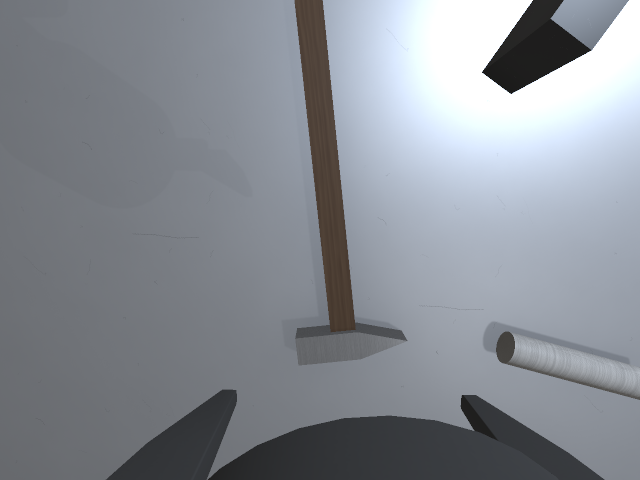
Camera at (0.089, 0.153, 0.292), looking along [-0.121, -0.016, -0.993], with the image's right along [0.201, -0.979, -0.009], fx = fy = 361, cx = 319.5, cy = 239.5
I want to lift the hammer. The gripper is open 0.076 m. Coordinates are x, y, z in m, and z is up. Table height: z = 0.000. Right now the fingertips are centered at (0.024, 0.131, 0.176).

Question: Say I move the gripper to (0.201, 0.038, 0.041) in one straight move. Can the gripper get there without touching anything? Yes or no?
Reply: Yes
